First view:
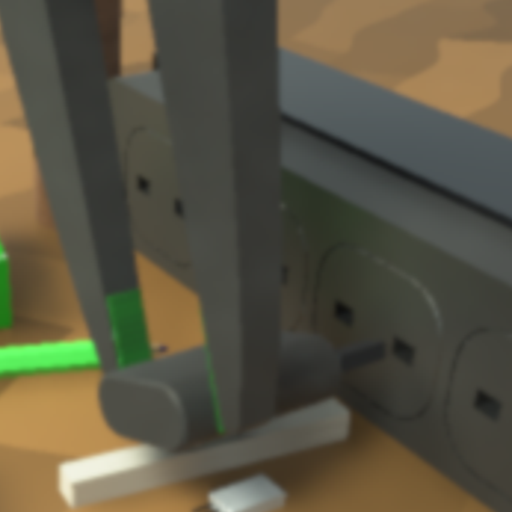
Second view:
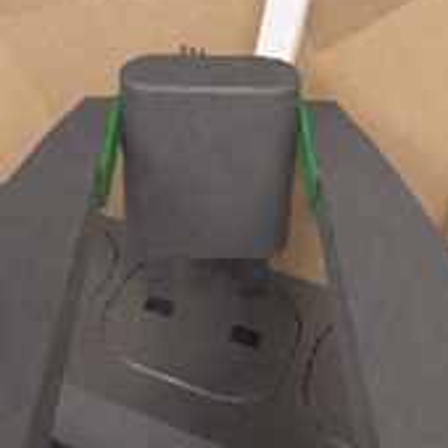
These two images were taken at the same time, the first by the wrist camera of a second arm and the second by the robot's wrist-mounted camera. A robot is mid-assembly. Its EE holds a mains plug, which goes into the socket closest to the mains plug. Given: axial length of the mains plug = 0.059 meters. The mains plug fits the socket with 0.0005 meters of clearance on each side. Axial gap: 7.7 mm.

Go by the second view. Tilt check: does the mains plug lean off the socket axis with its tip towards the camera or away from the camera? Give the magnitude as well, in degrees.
0°
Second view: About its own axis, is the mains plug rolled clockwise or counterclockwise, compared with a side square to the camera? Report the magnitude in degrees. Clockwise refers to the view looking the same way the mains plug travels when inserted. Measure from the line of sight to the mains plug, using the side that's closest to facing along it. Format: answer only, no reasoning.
0°
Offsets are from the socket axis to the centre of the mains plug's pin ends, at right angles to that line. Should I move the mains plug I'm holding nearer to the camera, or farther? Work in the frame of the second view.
I should move it nearer.
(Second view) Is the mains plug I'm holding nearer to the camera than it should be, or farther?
It's farther than it should be.
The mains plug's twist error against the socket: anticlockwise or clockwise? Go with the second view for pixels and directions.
The twist error is anticlockwise.
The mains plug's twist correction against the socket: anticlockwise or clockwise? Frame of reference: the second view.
The twist correction is clockwise.
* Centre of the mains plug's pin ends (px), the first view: [346, 345]
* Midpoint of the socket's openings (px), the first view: [372, 331]
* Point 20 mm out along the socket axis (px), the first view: [304, 352]
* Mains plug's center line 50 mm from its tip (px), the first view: [172, 401]
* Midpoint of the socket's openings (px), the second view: [202, 320]
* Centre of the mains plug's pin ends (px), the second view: [206, 292]
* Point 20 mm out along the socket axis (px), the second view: [206, 255]
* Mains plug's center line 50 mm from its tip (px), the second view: [209, 109]
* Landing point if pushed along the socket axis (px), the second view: [204, 316]
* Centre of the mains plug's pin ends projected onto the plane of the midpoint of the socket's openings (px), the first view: [371, 337]
